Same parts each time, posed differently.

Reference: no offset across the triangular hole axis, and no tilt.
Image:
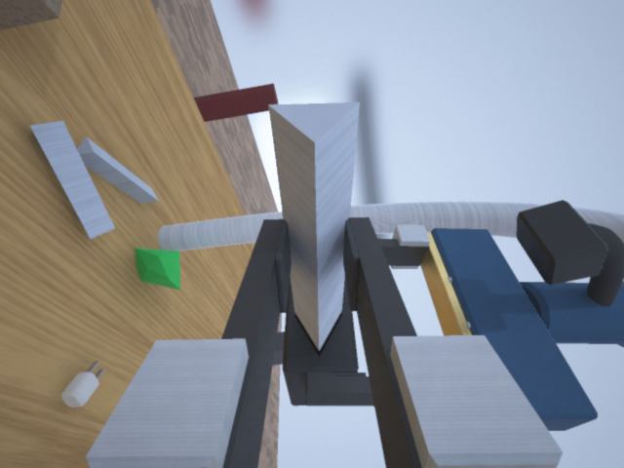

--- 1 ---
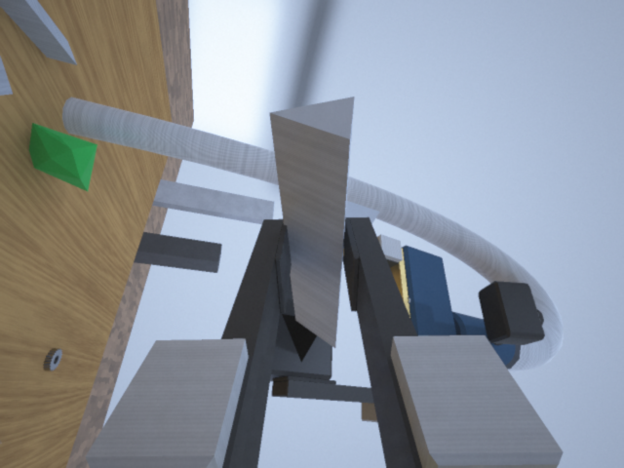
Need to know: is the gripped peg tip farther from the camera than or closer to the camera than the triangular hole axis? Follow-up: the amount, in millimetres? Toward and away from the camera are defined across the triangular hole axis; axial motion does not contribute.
farther, 6.8 mm
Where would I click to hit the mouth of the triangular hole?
(303, 331)
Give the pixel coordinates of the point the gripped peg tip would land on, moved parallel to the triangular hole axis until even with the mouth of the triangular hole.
(312, 328)

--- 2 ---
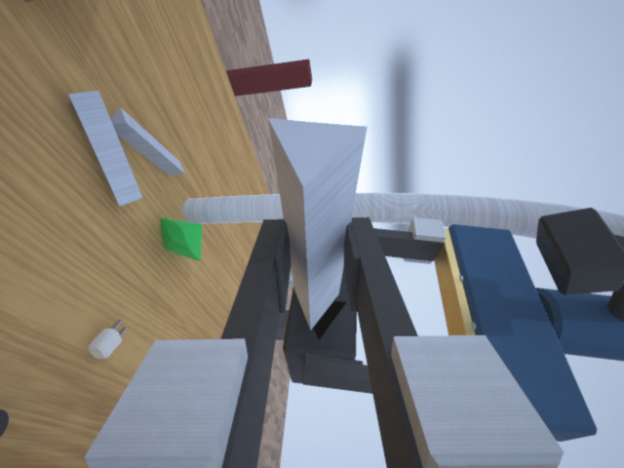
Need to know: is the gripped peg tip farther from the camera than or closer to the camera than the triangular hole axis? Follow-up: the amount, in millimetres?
farther, 4.8 mm
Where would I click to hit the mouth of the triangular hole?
(321, 312)
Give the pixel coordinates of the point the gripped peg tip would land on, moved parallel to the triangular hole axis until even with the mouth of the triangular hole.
(314, 305)
